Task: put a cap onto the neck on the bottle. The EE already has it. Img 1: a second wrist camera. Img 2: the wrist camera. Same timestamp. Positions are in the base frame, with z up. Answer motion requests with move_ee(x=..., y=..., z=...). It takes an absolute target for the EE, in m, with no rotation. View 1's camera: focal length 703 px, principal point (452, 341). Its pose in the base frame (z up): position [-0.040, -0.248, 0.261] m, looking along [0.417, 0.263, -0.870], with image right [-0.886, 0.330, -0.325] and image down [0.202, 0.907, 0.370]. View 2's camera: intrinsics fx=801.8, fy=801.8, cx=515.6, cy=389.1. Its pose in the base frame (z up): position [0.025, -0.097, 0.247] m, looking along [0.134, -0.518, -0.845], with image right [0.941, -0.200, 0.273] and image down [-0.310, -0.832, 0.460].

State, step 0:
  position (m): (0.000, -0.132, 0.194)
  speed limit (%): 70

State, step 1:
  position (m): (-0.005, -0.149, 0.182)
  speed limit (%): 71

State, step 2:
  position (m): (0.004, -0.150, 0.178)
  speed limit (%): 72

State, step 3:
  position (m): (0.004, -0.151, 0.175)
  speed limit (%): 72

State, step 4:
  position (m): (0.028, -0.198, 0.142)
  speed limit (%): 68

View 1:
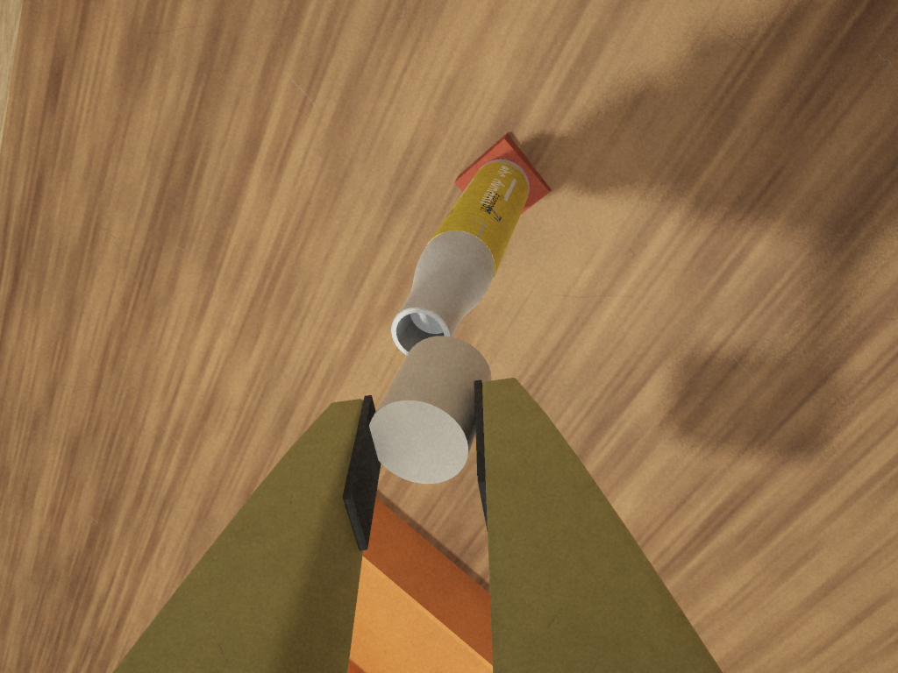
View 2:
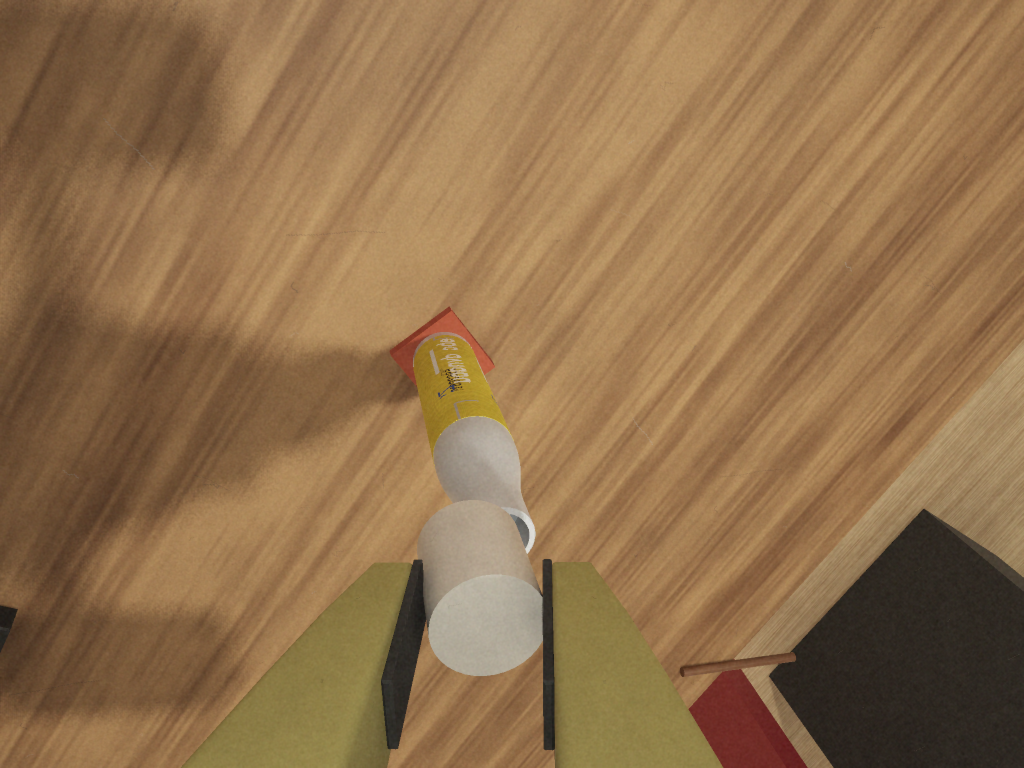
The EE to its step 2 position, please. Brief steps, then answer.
Now at (0.028, -0.198, 0.142)
Move by (-0.024, 0.048, 0.036)
x: 0.028 - 0.024 = 0.004
y: -0.198 + 0.048 = -0.150
z: 0.142 + 0.036 = 0.178
Final answer: move_ee(x=0.004, y=-0.150, z=0.178)

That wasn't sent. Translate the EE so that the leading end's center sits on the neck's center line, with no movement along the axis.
move_ee(x=0.035, y=-0.205, z=0.143)
